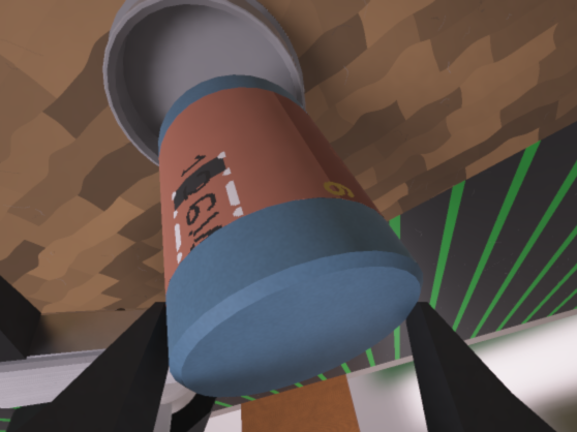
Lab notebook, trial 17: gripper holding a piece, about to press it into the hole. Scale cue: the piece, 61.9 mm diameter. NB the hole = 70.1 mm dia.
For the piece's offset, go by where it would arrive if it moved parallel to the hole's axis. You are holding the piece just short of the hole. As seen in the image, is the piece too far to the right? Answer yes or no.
Yes

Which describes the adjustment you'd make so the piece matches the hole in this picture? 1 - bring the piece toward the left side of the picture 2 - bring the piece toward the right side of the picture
1

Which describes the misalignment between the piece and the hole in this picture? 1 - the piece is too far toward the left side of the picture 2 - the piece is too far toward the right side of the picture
2

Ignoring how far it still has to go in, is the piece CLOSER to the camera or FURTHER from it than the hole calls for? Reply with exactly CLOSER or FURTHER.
FURTHER

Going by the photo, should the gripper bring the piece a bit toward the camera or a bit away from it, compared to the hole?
A bit toward the camera, 8.2 mm.

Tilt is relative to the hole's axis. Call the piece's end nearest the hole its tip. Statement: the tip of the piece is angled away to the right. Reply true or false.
false

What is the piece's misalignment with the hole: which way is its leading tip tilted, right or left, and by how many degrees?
Left, 9 degrees

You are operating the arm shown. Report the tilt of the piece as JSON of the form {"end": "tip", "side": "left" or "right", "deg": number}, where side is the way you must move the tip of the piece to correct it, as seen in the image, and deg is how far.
{"end": "tip", "side": "right", "deg": 9}
